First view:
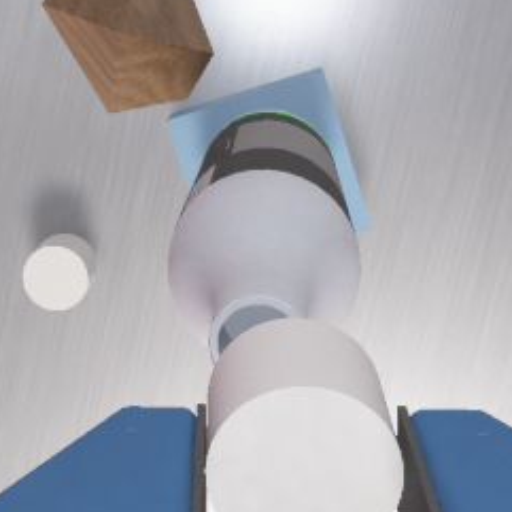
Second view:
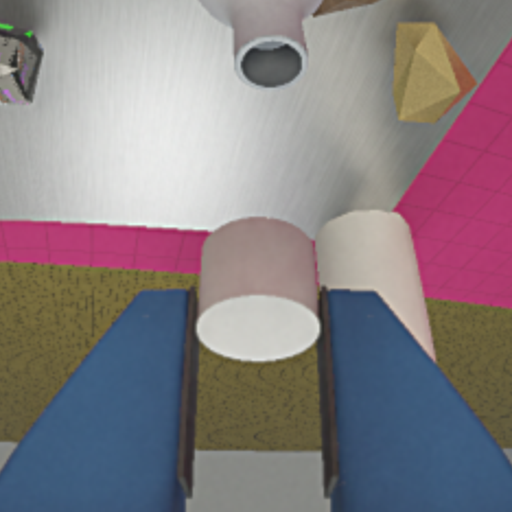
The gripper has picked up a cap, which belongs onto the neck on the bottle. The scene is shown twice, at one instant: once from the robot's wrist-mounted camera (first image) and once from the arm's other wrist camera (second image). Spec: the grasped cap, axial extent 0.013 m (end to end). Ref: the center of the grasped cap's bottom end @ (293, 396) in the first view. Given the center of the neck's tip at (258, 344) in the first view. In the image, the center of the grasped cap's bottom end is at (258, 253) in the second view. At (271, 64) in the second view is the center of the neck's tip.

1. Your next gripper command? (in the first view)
Swing the cap's rear end 2.9° left and 6.6° toward the camera, pivoting on its leading end. Shift the cap 3.9 mm left and 7.3 mm away from the camera. Then slide it straight on.
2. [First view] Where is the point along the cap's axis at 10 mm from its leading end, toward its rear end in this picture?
(301, 453)
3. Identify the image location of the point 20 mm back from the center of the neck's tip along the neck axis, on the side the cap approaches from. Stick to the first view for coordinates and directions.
(255, 406)
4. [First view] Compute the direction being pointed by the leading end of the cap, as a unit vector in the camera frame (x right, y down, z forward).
[0.06, -0.23, 0.97]
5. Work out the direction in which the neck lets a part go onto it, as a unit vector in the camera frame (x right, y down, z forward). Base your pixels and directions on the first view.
[0.11, -0.12, 0.99]
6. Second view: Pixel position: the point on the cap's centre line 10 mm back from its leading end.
(258, 309)
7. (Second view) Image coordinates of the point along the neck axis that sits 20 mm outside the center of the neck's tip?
(280, 145)
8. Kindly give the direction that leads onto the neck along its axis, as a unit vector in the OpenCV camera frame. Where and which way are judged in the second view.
[-0.05, -0.93, 0.38]
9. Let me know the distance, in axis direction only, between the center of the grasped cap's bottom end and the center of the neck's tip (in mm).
34.9
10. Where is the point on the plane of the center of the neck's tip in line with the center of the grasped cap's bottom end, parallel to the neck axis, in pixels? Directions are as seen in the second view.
(248, 95)
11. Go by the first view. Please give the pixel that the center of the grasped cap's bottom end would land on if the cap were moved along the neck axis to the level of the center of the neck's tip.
(290, 290)
